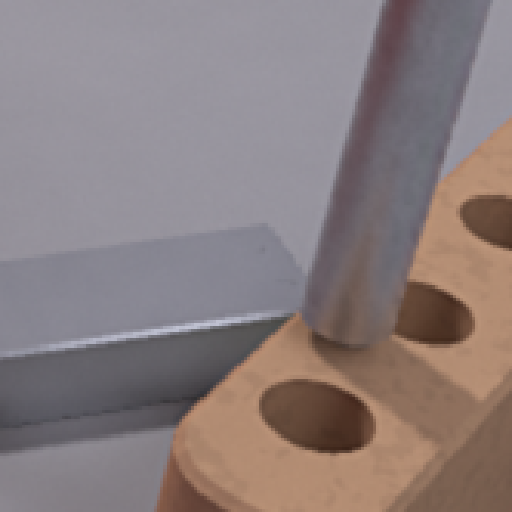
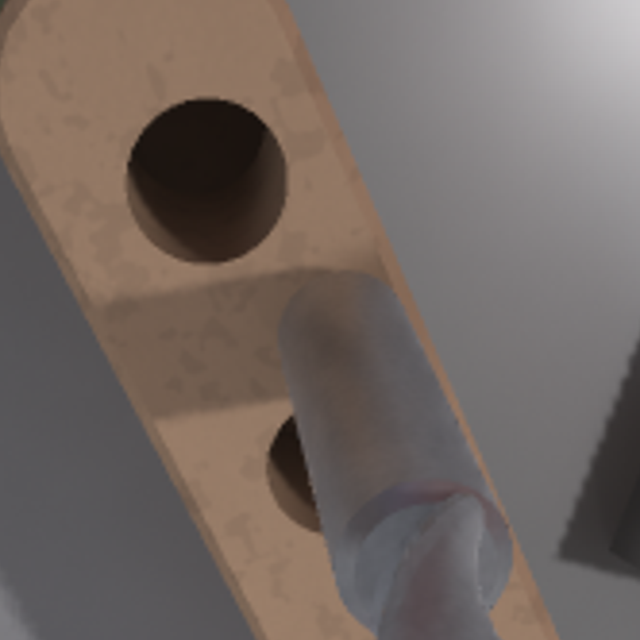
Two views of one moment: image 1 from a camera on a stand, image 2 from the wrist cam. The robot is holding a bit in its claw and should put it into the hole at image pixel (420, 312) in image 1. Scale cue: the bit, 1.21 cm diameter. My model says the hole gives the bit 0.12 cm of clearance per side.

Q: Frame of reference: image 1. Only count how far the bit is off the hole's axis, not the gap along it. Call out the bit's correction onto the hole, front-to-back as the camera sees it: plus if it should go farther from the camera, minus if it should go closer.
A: +10.5 mm

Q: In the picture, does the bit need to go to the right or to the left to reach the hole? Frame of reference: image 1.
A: It needs to go to the right.

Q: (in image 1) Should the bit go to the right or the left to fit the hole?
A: It should go to the right.
